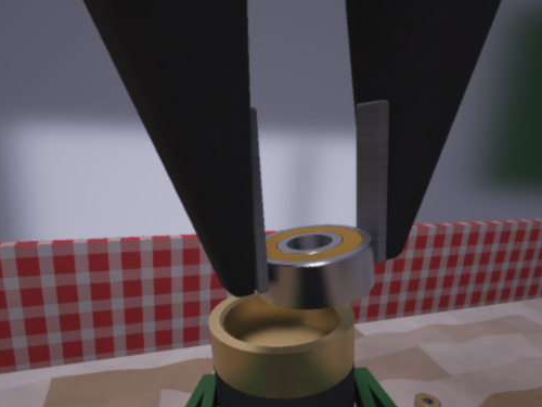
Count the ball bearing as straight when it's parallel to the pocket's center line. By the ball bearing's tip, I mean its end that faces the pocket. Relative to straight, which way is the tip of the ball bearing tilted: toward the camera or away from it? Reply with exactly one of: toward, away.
away
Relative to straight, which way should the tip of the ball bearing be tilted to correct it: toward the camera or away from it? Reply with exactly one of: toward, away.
toward
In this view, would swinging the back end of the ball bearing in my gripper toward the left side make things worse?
Yes
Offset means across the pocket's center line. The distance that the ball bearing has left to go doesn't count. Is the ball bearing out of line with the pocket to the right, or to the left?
right
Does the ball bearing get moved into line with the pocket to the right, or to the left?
left
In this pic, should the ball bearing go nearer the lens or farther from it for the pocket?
Farther
